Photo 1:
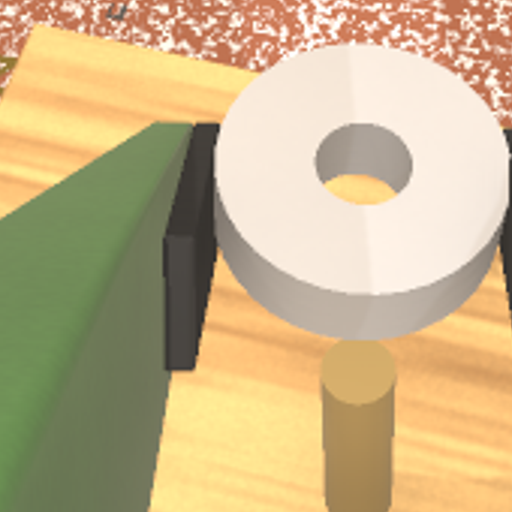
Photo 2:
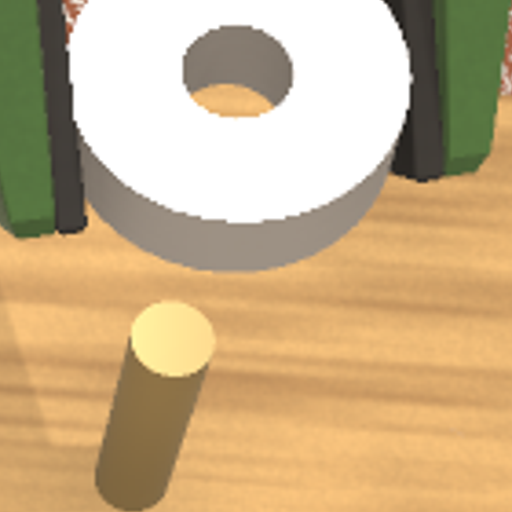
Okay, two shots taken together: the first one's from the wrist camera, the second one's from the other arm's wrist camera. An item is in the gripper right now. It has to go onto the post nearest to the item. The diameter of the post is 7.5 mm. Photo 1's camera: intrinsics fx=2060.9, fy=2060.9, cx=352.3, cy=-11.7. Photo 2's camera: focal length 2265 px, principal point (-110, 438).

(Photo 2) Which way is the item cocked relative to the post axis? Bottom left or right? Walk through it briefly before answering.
Bottom at (227, 130)
10 mm back along its center line: (239, 56)
If it were straight, that would be at (249, 54)
The difference has a component of 8.7 px left
At about 13.96 px/mm, that's 8.7 / 13.96 = 0.6 mm
Its top leans asin(0.6 / 10) = 3° that way, so its bottom points right
Answer: Right
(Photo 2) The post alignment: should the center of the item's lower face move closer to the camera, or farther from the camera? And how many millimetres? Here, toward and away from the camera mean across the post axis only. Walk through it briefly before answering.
Photo 2: bottom at (227, 130), post at (172, 338)
Photo 1: bottom at (357, 213), post at (358, 370)
Let g be the gap along the axis, d the offset away from photo 2's camera, and s the offset to the right in photo 2
s ≈ -0.6 mm
In photo 2 it looks 16.3 mm out along the axis: 0.48 g + 0.88 d = 16.3
In photo 1 it looks 13.3 mm out along the axis: 0.46 g - 0.78 d + 0.42 s = 13.3
Solving: g = 31.6 mm, d = 1.3 mm
Answer: Closer, 1.3 mm
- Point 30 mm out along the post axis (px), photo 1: (358, 210)
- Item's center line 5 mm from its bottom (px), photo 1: (361, 182)
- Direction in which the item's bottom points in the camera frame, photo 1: [-0.07, 0.61, 0.79]
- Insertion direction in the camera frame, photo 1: [0.00, 0.61, 0.79]
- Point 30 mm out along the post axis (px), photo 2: (227, 156)
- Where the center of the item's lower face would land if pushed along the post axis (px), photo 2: (170, 325)
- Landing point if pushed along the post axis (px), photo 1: (357, 382)
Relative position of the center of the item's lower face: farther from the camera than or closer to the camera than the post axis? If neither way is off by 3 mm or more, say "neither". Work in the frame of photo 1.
neither
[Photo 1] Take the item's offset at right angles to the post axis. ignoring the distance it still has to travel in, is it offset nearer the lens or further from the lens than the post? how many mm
nearer the lens, 1.3 mm
